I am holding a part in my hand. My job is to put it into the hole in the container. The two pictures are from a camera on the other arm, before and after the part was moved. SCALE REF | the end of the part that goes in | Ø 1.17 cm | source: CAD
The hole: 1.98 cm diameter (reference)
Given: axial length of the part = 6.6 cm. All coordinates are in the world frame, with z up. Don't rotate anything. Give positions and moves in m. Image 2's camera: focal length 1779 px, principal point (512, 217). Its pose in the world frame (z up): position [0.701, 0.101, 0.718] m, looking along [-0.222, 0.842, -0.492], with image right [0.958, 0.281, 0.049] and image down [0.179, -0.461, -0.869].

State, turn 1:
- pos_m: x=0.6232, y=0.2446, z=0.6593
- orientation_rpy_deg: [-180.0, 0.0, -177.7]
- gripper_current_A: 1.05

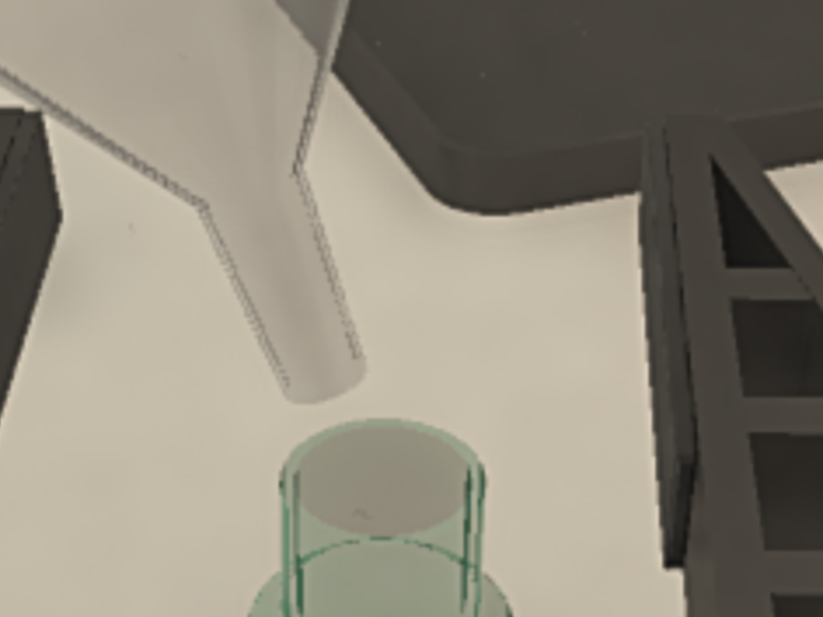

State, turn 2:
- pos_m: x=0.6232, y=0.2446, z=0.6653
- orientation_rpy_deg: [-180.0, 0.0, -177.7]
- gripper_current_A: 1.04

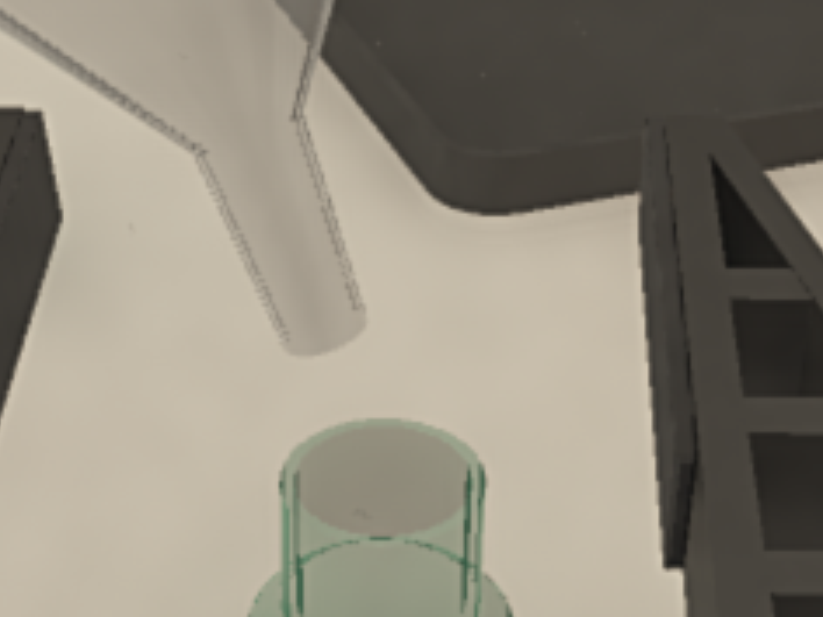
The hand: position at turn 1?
x=0.6232, y=0.2446, z=0.6593
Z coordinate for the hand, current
0.6653 m
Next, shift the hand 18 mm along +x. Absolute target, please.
x=0.6412, y=0.2446, z=0.6653
